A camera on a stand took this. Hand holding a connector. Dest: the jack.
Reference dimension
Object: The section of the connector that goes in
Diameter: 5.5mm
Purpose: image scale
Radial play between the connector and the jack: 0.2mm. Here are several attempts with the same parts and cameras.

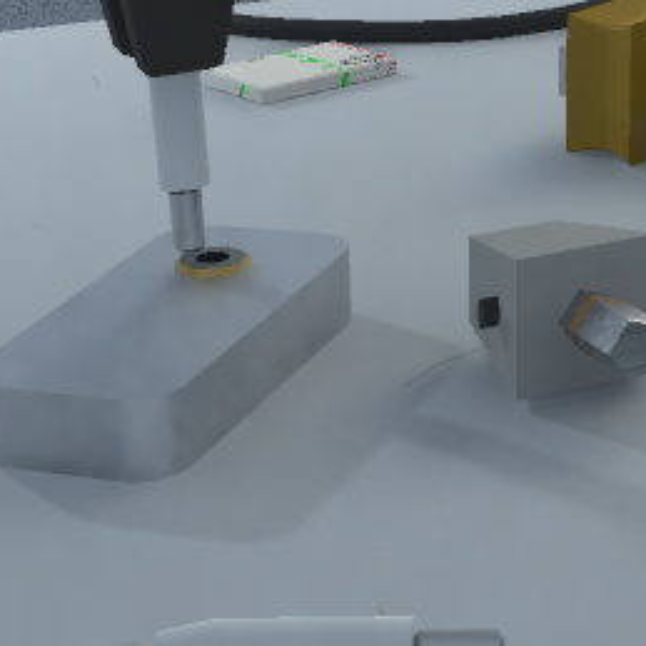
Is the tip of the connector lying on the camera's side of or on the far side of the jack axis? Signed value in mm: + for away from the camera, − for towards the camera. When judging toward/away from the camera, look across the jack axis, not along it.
-0.7
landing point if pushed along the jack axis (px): (191, 260)
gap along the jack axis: 1.8 mm

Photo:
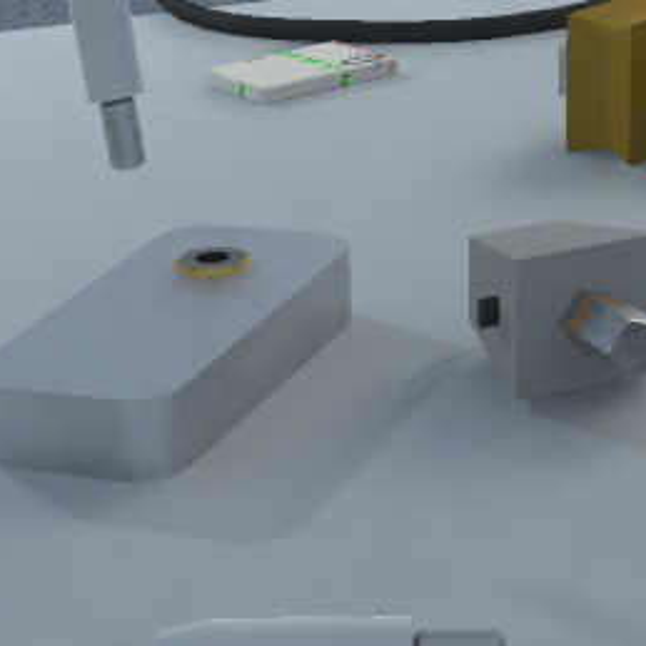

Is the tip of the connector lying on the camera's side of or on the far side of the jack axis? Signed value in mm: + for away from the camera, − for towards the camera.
-29.6
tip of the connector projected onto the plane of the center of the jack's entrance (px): (141, 322)
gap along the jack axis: 25.1 mm

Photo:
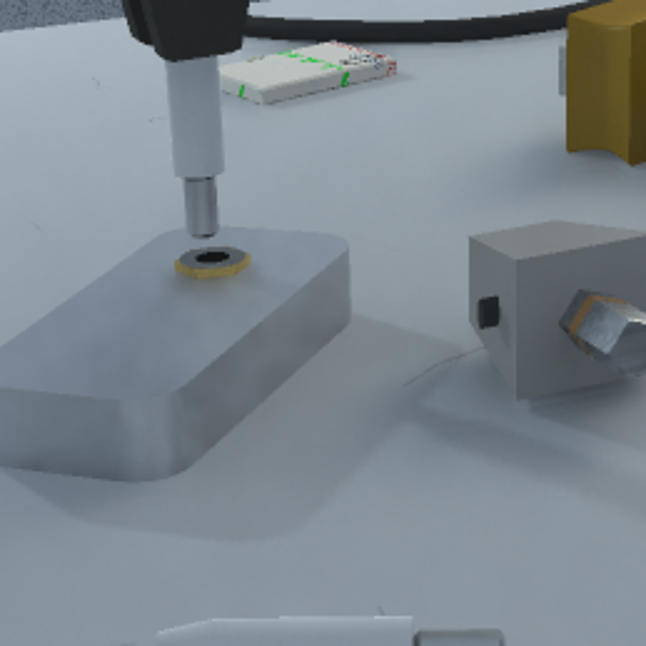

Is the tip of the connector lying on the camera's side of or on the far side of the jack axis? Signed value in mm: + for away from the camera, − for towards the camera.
1.6
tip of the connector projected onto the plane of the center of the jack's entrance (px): (204, 255)
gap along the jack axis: 3.5 mm

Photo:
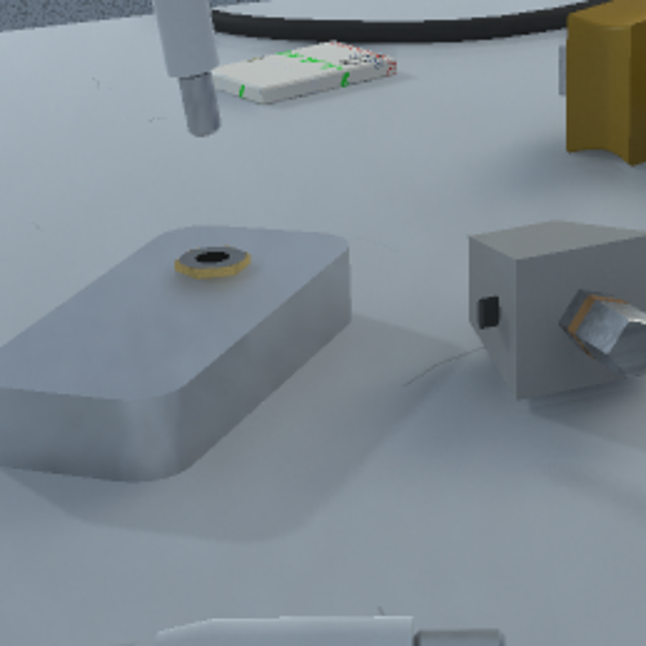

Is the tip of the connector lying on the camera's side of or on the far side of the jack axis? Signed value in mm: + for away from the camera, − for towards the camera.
-1.7
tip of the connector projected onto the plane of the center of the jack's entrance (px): (213, 260)
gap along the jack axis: 22.0 mm

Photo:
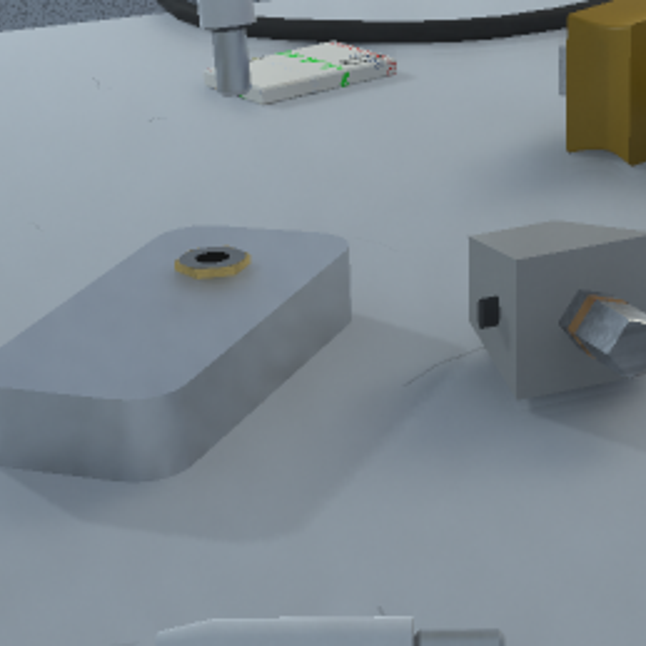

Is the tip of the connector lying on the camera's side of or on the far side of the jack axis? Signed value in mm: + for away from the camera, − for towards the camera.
-7.8
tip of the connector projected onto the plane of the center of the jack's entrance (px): (244, 270)
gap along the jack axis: 29.4 mm

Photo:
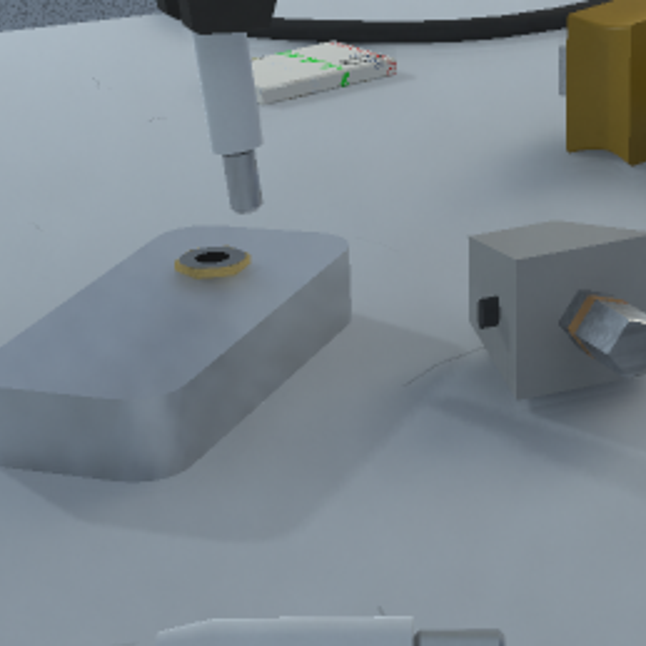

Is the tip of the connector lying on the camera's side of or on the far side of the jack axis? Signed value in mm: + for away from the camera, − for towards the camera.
1.4
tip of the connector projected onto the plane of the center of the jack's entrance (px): (249, 252)
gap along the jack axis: 7.4 mm

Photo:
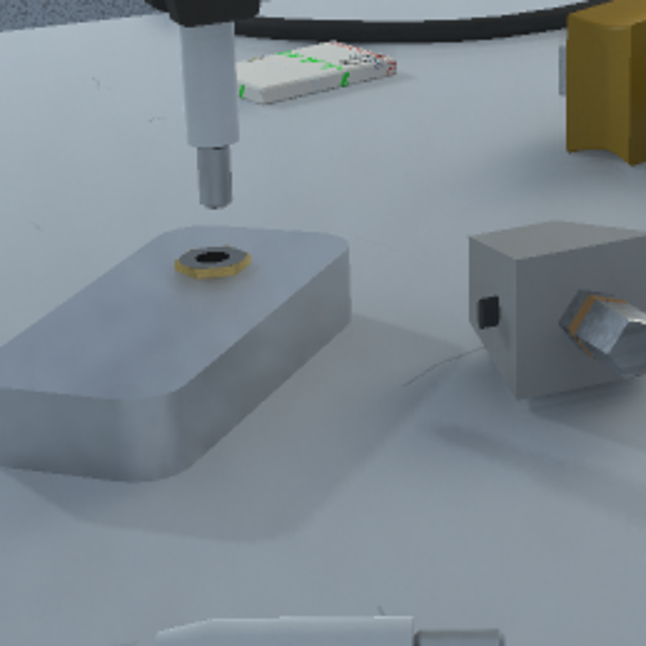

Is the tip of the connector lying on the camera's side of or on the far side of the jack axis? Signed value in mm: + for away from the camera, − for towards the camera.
-4.0
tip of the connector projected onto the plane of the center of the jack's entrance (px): (220, 264)
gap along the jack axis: 10.2 mm

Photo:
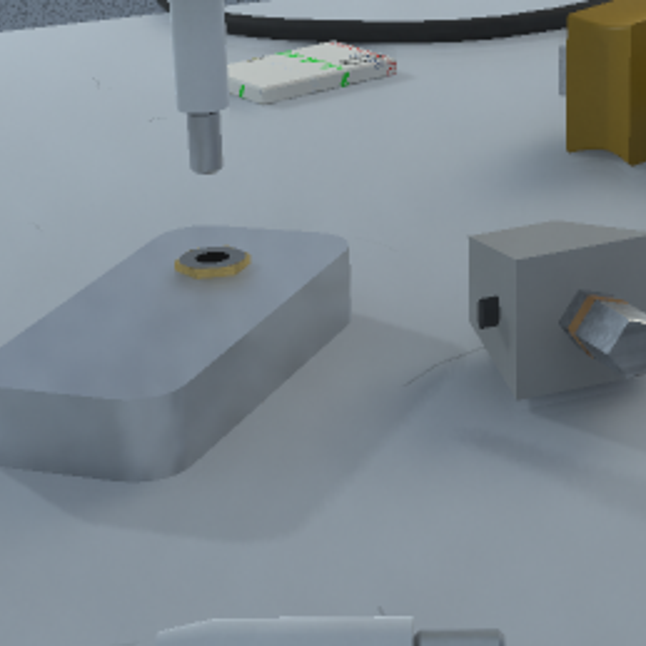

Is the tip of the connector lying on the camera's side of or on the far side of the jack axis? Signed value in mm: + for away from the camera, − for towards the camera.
0.0
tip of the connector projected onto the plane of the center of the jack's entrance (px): (212, 257)
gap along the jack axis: 14.9 mm
